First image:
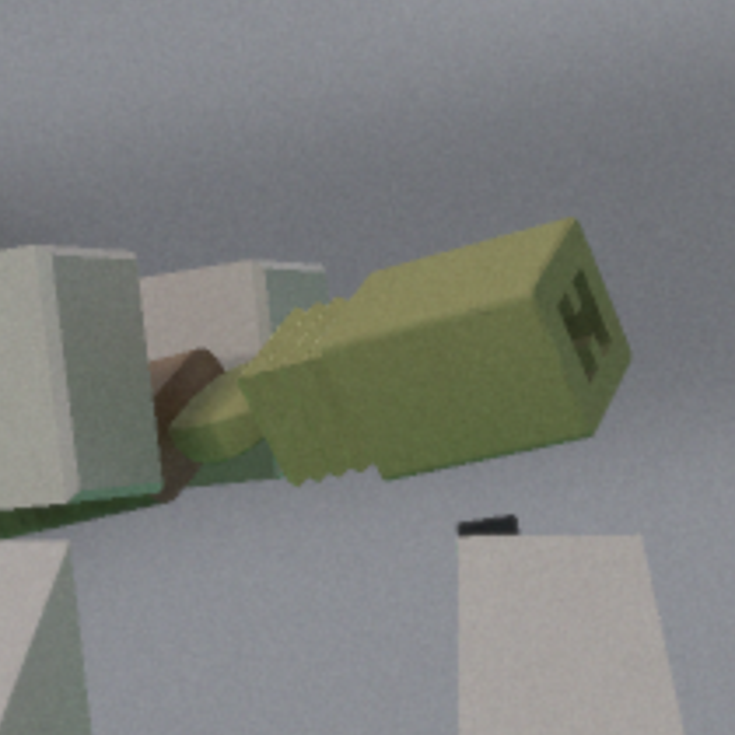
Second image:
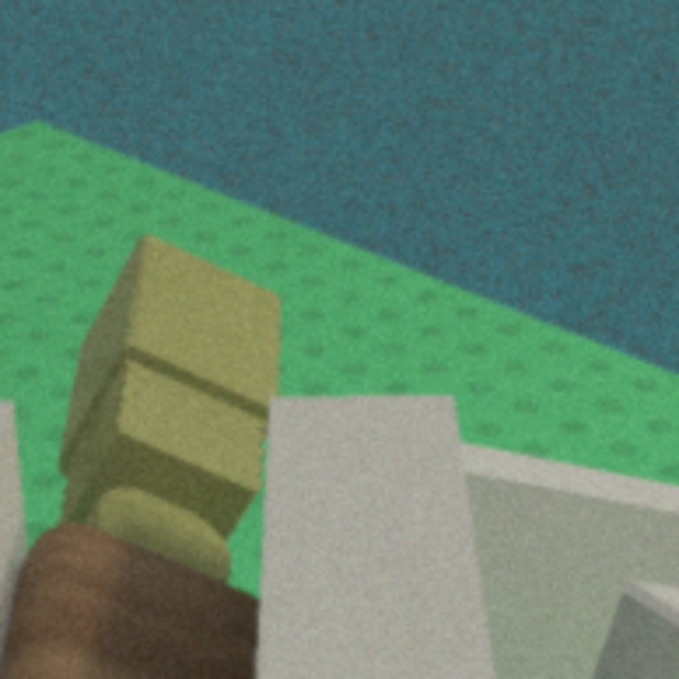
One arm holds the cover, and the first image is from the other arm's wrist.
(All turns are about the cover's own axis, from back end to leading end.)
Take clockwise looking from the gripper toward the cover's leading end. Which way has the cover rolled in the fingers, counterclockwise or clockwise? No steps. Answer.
Clockwise

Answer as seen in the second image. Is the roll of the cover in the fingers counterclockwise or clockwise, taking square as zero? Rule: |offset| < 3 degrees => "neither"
Clockwise
